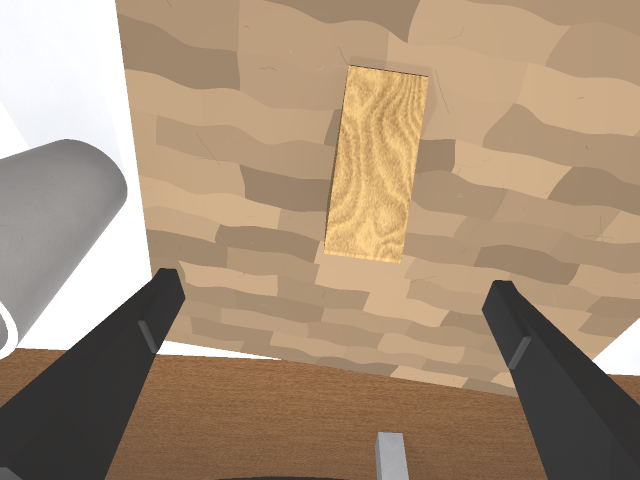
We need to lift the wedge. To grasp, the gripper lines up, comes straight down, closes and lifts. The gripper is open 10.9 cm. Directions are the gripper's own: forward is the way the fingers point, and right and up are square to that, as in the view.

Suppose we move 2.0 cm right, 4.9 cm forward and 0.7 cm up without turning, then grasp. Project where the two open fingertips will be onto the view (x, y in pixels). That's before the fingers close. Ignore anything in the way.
(260, 202) and (498, 209)

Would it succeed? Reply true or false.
false
